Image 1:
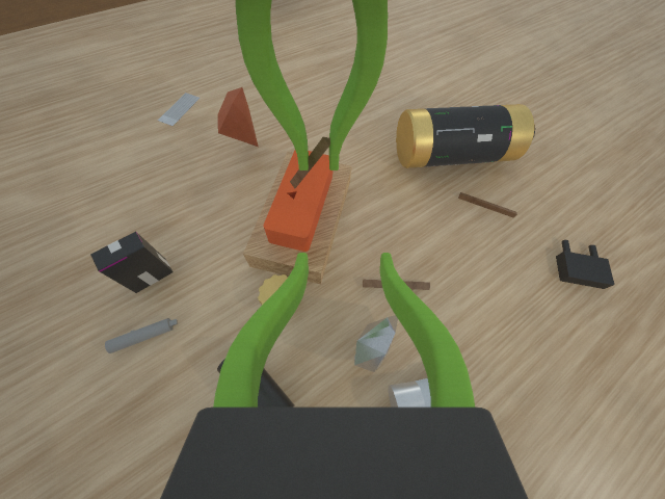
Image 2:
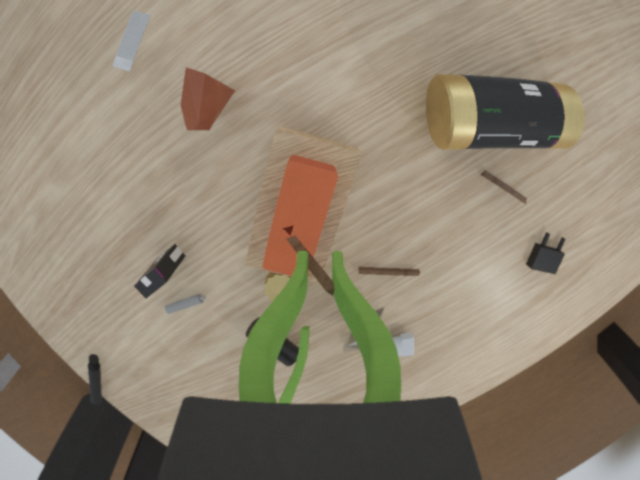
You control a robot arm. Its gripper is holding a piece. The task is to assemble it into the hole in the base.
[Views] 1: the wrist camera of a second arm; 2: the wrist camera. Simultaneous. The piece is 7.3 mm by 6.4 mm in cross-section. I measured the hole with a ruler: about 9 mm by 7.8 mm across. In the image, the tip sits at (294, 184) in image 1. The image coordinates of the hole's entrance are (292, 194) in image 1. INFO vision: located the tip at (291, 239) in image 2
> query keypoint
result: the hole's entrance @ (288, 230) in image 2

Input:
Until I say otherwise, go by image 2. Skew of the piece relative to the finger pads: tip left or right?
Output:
Left

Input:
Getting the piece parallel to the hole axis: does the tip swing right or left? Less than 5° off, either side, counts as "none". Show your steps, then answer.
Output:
Tip at (291, 239)
50 mm back along its center line: (322, 279)
If it were straight, that would be at (285, 274)
The difference has a component of 37.4 px right
At about 1.7 px/mm, that's 37.4 / 1.7 = 22.0 mm
Its rear end leans asin(22.0 / 50) = 26° that way, so its tip points left
=> Right

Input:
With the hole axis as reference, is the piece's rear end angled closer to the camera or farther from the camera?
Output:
Farther
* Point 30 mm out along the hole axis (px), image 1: (289, 171)
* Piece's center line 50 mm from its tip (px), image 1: (320, 150)
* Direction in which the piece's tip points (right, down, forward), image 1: [-0.49, 0.30, 0.82]
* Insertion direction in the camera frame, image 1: [-0.07, 0.46, 0.89]
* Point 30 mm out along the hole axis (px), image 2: (285, 247)
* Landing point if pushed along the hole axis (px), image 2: (292, 231)
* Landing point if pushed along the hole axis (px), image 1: (295, 195)
